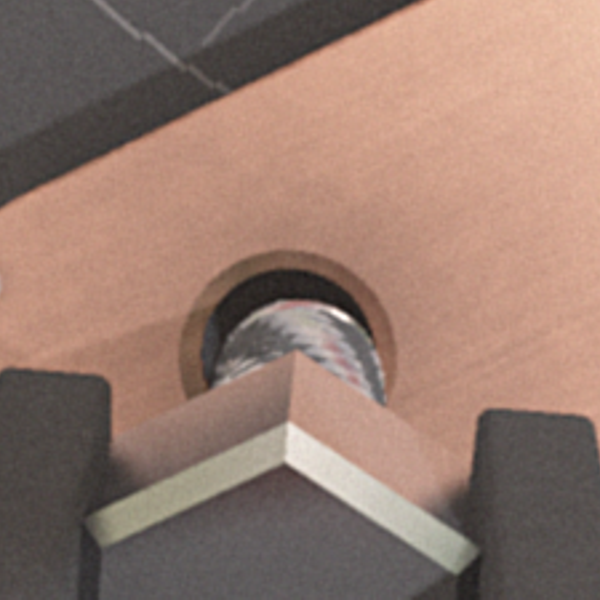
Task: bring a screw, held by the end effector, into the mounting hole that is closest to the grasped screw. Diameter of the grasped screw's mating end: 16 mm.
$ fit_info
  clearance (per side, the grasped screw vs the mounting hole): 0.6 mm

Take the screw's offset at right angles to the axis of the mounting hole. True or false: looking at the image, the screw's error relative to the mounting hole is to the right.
True
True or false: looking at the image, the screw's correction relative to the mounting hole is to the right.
False
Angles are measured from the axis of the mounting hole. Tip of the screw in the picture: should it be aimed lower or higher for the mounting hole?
lower
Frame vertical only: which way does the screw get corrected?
Toward the top
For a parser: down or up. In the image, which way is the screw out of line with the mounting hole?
down
